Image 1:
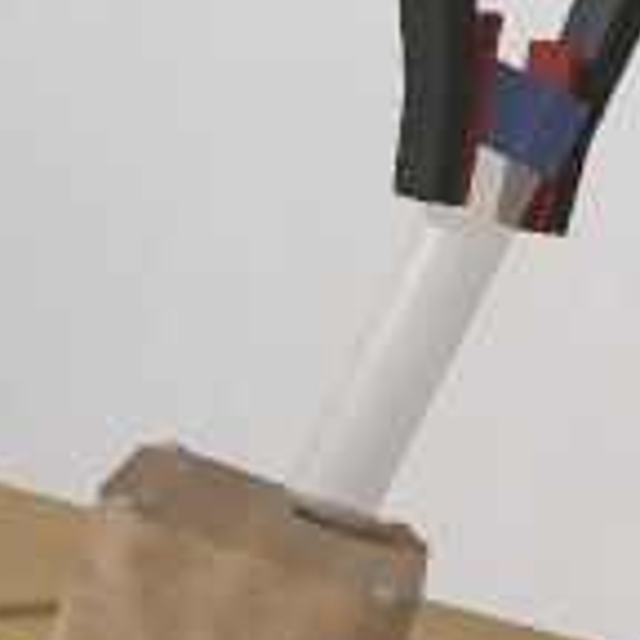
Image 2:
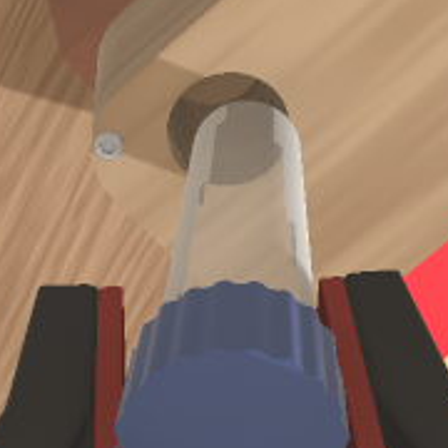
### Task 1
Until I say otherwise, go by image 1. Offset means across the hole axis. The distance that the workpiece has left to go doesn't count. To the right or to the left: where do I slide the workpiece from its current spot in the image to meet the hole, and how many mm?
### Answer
To the right, 4 mm
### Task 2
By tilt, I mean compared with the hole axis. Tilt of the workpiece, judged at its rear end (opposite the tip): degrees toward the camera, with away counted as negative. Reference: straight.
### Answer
-2°
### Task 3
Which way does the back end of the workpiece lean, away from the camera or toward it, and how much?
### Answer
Away from the camera, 2 degrees.
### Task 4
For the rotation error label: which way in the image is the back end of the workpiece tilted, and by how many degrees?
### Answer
Right, 7°
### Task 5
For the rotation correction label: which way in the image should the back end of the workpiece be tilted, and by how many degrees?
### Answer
Left, 7°
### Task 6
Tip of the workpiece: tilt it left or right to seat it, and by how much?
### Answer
Right by 7°
